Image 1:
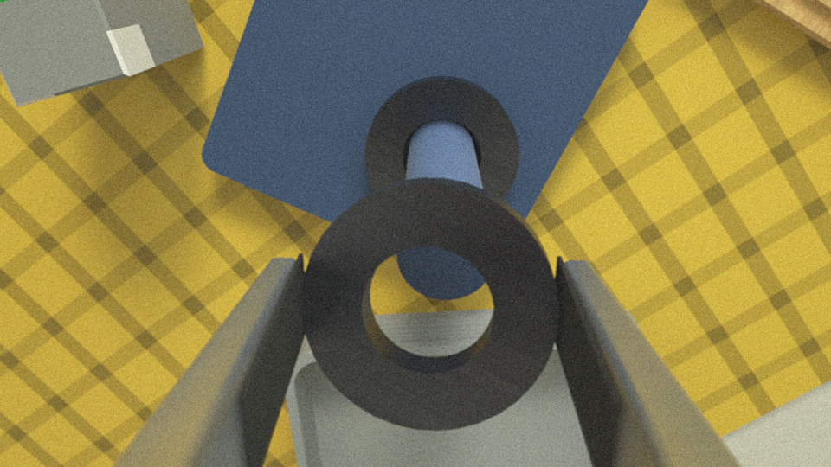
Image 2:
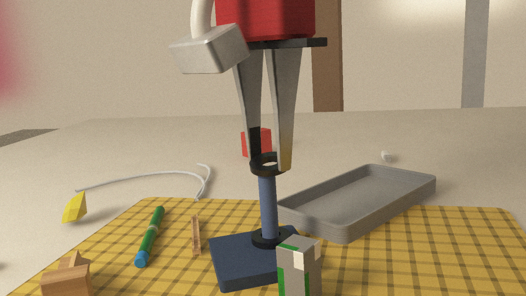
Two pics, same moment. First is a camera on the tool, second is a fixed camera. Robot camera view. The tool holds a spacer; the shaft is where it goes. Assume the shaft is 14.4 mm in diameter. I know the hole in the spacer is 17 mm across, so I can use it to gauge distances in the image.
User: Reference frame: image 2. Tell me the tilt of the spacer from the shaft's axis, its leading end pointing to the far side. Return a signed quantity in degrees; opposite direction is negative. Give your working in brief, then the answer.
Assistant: If it were straight, the spacer would be seen about 73° from end-on
It's seen about 62° from end-on
Its tail end leans 73 - 62 = 11° to the near side, so its leading end points to the far side
Final answer: 11

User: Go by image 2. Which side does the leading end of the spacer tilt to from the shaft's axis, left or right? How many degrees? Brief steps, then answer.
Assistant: Leading end at [270, 166]
10 mm back along its center line: [268, 156]
If it were straight, that would be at [269, 155]
The difference has a component of 0.9 px left
At about 1.24 px/mm, that's 0.9 / 1.24 = 0.7 mm
Its tail end leans asin(0.7 / 10) = 4° that way, so its leading end points right
Final answer: 4° right

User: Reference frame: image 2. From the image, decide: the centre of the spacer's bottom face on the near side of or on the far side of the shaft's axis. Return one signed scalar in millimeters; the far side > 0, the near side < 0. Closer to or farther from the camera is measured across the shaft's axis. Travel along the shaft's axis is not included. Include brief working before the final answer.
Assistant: Image 2: leading end at [270, 166], shaft at [266, 175]
Image 1: leading end at [431, 298], shaft at [446, 255]
Let g be the gap along the axis, d the offset away from image 2's camera, and s the offset to the right in image 2
s ≈ 3.7 mm
In image 2 it looks 7.0 mm out along the axis: 0.95 g + 0.31 d = 7.0
In image 1 it looks -2.3 mm across the axis (right is positive): 0.75 d - 0.66 s = -2.3
Solving: g = 7.3 mm, d = 0.2 mm
Final answer: 0.2

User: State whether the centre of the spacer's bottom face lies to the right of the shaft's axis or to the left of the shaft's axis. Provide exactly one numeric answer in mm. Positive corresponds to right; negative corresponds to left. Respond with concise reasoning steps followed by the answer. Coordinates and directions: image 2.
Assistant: Leading end at [270, 166], shaft at [266, 175]
Gap along the axis ≈ 7.3 mm
Pushed straight on, it lands at [271, 175]
Its miss has a component of 4.6 px right
Scale that way ≈ 1.23 px/mm
Offset = 4.6 / 1.23 = 3.7 mm
Final answer: 3.7
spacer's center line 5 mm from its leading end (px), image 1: [427, 309]
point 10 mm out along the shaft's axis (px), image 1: [447, 286]
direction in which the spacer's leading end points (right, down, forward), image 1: [0.13, -0.20, 0.97]
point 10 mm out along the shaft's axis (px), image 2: [265, 164]
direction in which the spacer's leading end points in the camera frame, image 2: [0.14, 0.90, 0.42]
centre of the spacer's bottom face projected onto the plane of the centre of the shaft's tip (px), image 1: [431, 275]
